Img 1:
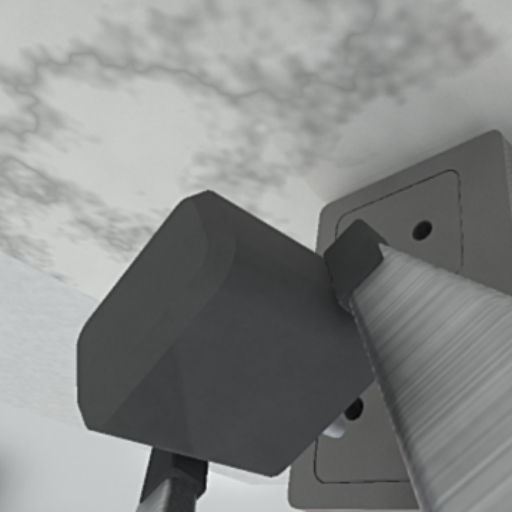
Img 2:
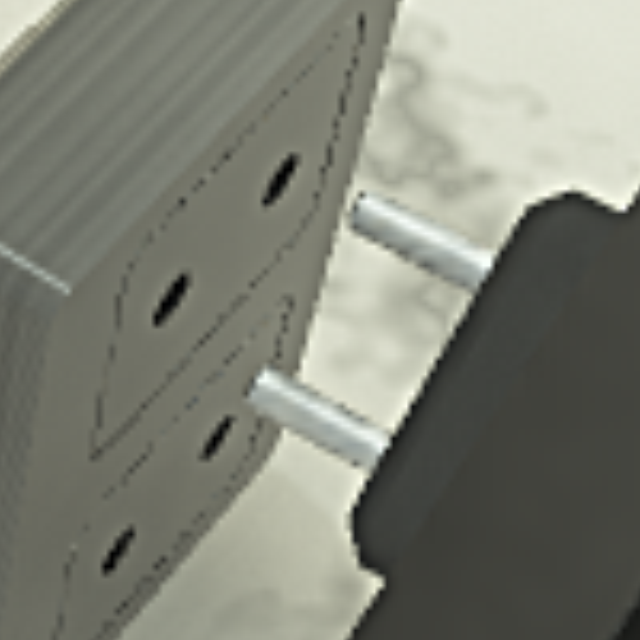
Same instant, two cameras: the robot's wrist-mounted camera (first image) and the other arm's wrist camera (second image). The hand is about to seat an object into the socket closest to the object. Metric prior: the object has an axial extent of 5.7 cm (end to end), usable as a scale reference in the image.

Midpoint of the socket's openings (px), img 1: [386, 403]
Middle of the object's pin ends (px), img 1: [368, 398]
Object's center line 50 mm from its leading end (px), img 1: [172, 315]
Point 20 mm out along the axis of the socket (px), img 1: [329, 374]
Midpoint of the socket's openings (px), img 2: [227, 238]
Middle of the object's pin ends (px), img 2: [305, 295]
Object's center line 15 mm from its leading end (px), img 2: [447, 372]
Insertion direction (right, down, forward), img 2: [-0.78, -0.51, 0.37]
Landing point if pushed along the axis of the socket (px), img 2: [214, 241]
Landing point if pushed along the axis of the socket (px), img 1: [397, 412]

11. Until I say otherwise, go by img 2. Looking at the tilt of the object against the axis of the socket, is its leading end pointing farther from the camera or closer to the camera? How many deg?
Farther, 1°

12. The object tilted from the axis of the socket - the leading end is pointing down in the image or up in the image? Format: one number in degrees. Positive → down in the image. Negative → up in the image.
2

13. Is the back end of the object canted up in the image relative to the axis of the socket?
Yes

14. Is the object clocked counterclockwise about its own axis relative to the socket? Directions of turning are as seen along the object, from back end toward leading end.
Yes

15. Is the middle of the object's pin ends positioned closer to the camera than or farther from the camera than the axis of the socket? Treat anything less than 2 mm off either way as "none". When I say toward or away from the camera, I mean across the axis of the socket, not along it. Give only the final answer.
Closer
